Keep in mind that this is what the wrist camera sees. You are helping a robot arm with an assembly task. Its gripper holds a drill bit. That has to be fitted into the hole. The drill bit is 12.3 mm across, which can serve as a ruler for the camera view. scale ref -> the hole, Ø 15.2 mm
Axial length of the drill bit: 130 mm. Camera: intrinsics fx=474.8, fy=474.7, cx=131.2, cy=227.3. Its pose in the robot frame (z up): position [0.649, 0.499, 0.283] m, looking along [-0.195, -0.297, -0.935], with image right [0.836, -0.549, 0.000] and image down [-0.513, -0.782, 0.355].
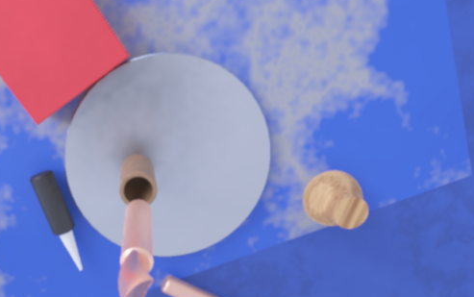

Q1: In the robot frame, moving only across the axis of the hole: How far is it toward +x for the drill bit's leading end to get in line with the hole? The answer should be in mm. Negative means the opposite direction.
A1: +3.2
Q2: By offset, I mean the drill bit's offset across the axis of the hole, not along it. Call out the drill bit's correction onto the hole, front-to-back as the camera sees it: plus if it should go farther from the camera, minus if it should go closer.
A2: -5.9 mm
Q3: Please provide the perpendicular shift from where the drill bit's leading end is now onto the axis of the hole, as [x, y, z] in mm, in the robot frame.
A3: [3.2, 4.9, 0.0]
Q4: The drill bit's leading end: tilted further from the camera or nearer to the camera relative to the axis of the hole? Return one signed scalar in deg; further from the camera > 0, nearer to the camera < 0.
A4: -1
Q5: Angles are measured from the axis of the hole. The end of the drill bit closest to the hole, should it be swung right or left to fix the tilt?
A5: It should be swung left.
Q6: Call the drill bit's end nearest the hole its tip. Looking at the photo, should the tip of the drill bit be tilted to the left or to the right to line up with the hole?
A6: To the left.
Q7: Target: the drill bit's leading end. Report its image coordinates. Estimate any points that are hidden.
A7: (138, 210)
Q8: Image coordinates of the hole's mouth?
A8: (138, 190)
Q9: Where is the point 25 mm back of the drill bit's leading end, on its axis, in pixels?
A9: (137, 230)
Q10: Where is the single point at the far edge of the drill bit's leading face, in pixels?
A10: (139, 220)
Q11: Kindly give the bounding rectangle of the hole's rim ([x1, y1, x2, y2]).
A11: [123, 176, 153, 204]
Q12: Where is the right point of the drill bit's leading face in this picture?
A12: (148, 210)
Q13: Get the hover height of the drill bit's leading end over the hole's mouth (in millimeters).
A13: 14.4
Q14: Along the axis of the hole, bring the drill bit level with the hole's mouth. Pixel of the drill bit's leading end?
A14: (138, 201)
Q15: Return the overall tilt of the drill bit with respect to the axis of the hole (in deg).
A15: 2
